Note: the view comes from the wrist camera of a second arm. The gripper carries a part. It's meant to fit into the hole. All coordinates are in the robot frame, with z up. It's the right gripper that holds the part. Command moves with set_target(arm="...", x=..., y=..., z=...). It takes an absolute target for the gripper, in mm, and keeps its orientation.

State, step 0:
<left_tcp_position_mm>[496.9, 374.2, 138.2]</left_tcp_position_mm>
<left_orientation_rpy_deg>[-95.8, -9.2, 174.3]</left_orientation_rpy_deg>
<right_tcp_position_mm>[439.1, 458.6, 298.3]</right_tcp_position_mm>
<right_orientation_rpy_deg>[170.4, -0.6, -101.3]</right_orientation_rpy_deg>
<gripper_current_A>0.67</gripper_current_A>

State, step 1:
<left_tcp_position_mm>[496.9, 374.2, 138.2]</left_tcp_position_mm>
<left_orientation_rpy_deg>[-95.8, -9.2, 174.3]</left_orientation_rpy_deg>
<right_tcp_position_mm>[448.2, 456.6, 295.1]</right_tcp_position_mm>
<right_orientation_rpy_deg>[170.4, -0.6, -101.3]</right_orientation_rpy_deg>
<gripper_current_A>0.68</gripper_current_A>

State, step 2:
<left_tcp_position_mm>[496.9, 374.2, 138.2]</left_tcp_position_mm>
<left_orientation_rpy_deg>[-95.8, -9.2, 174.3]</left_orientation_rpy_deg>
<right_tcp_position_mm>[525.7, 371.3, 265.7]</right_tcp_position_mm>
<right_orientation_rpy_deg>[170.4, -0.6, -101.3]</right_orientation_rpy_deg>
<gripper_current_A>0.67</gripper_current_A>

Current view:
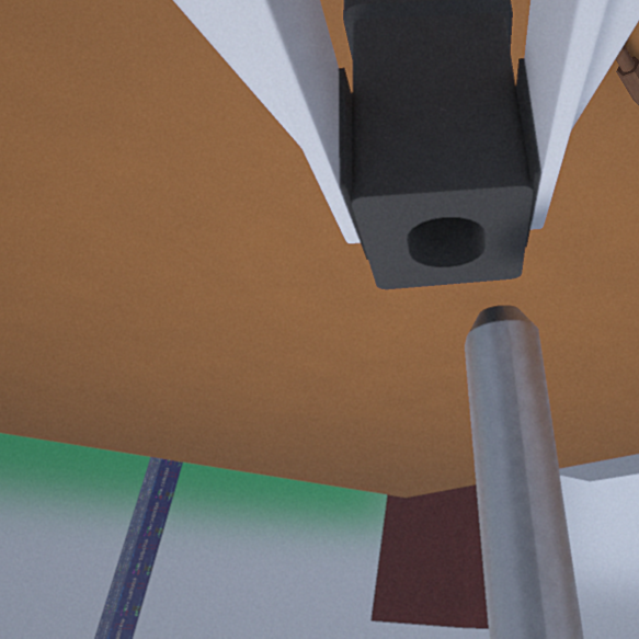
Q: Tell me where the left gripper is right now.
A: [496.9, 374.2, 138.2]
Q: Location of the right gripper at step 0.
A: [439.1, 458.6, 298.3]
